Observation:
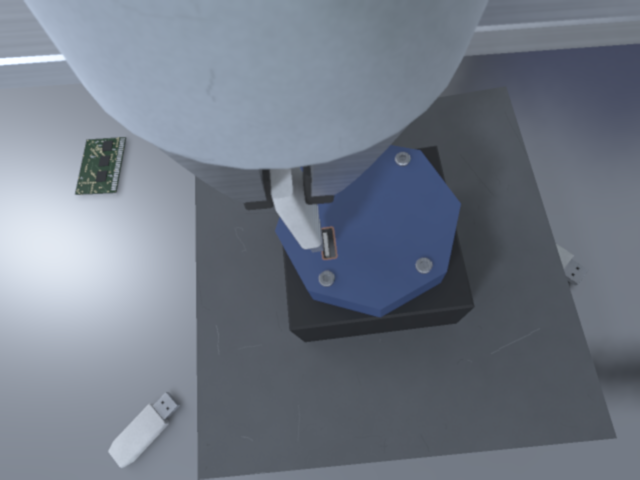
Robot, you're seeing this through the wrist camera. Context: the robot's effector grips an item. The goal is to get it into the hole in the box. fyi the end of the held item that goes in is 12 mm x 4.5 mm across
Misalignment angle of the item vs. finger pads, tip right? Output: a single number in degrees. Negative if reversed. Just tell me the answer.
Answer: 13
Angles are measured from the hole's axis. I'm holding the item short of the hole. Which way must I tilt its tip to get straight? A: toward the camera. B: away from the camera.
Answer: B
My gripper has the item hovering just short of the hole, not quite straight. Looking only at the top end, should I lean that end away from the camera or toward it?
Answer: Toward the camera.
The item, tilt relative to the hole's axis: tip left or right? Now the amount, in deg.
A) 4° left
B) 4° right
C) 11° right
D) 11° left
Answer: B
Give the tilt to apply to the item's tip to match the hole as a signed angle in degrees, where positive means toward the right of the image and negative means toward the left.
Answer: -4°
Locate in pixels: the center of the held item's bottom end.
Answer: [316, 236]
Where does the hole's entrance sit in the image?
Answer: [328, 243]
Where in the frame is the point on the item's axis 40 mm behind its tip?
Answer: [288, 189]
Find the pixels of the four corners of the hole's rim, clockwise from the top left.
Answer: [320, 229], [332, 227], [336, 257], [323, 258]
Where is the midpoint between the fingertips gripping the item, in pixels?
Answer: [288, 193]
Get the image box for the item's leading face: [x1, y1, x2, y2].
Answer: [309, 221, 324, 252]
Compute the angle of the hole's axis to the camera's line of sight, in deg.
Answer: 20°
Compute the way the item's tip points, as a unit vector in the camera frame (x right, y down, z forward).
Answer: [0.20, 0.34, 0.92]
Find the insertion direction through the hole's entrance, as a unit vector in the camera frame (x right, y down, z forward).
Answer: [0.13, 0.34, 0.93]
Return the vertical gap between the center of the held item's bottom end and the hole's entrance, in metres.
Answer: 0.0083 m
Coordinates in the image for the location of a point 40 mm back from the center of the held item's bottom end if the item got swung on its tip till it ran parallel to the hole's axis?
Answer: [299, 190]
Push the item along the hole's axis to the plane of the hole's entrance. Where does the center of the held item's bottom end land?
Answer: [319, 244]
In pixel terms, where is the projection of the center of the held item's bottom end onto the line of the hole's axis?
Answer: [325, 235]
